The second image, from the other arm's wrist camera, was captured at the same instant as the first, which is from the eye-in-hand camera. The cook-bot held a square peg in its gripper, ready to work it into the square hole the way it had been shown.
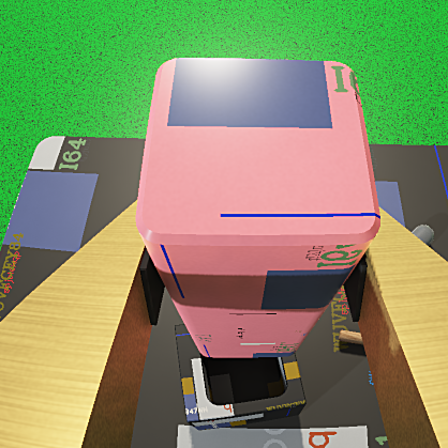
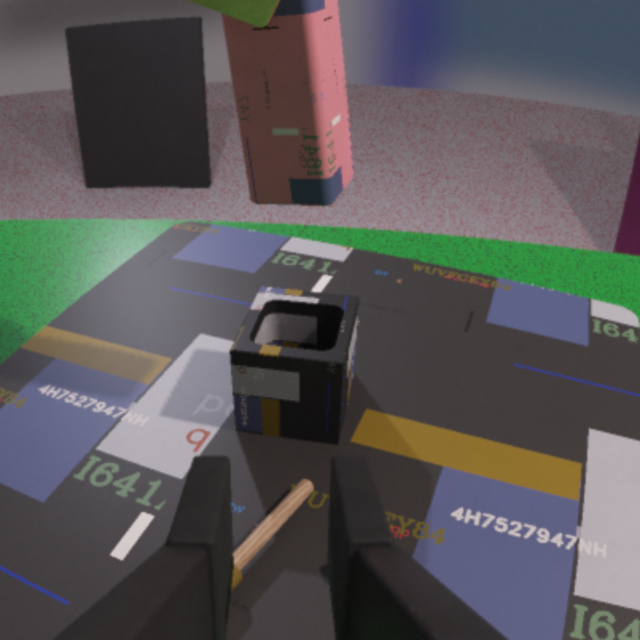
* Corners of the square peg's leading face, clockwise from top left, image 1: x=203, y=269, x=289, y=269, x=294, y=353, x=201, y=354
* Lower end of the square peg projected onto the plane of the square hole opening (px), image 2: x=302, y=329
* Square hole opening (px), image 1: x=242, y=363
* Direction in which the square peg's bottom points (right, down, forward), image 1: [-0.09, 0.57, 0.82]
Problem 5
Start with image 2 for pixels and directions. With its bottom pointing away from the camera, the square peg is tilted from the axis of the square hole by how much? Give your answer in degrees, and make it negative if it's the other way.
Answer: -0.1
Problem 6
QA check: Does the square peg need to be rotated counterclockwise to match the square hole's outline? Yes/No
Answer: Yes
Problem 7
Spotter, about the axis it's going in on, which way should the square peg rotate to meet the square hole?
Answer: Counterclockwise
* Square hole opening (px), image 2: x=298, y=323
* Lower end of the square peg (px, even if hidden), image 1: x=247, y=311
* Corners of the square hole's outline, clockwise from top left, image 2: x=266, y=298, x=345, y=306, x=333, y=352, x=246, y=342
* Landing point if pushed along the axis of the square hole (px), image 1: x=250, y=356
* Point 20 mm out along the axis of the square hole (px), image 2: x=298, y=288
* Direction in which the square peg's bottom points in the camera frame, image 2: [0.12, 0.79, 0.60]
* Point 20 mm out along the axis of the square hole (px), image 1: x=240, y=354
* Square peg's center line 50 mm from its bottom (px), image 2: x=289, y=76
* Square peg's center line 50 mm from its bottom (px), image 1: x=249, y=270
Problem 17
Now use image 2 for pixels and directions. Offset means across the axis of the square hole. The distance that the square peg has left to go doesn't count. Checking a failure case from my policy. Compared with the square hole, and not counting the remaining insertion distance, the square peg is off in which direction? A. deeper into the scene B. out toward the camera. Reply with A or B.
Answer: B
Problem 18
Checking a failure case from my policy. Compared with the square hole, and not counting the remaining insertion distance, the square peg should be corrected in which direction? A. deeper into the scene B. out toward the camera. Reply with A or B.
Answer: A
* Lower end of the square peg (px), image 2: x=303, y=189
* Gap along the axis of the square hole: 72 mm
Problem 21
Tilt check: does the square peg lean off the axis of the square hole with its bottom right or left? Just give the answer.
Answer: Right
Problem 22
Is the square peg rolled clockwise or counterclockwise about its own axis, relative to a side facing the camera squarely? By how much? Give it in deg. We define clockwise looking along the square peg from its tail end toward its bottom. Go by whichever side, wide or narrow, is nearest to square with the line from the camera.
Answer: Clockwise, 21.5°
